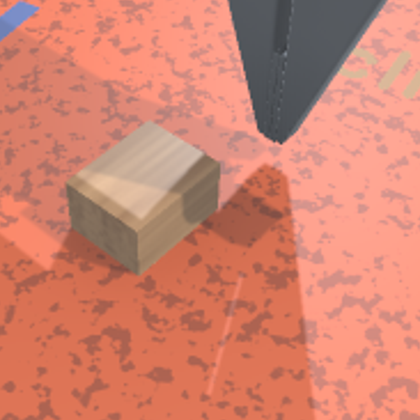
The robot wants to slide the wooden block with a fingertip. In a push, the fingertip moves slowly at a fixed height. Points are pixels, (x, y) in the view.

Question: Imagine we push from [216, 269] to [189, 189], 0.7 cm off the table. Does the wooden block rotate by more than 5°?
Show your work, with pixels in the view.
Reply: In the view, it goes mostly up.
The center of mass is at [144, 195].
The push's line passes right of the center of mass.
Pushing up, right of the center of mass, turns it counterclockwise.
Answer: Yes.
